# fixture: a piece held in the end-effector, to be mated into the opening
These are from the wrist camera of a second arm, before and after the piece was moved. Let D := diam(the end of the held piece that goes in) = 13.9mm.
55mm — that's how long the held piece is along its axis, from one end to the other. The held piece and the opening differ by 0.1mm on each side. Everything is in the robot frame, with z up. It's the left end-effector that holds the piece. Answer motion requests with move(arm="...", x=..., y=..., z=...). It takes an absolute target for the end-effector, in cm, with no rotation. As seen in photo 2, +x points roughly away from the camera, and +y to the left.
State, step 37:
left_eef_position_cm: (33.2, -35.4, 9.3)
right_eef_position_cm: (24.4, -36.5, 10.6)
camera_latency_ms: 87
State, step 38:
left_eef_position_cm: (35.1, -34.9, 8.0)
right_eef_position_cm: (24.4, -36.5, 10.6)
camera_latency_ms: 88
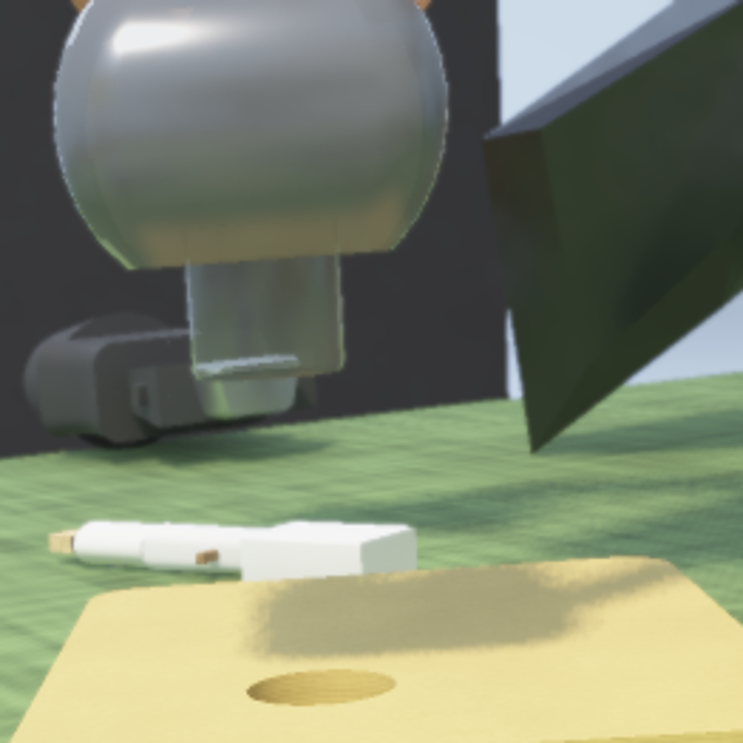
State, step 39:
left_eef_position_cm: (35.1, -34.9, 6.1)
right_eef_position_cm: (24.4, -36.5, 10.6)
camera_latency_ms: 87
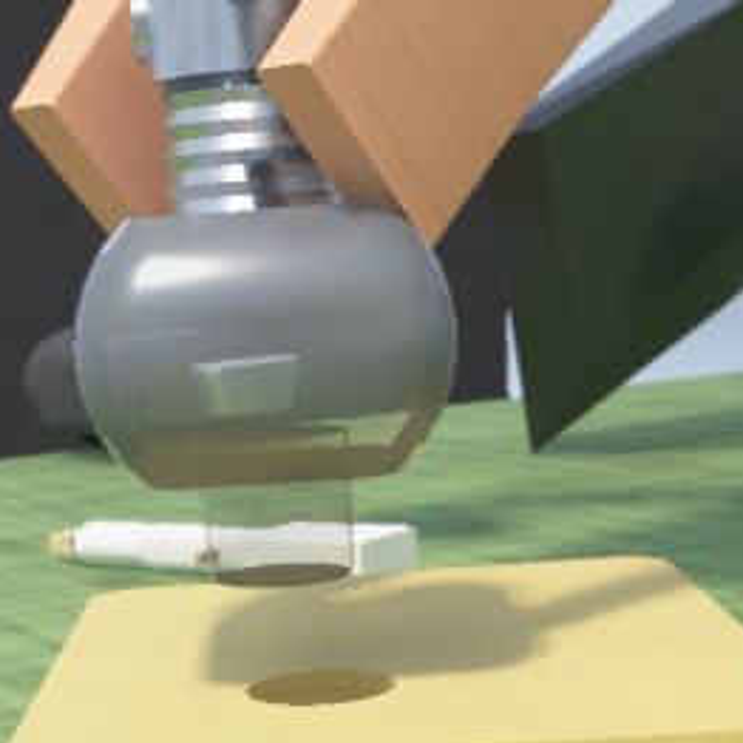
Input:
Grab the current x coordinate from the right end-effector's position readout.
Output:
24.4
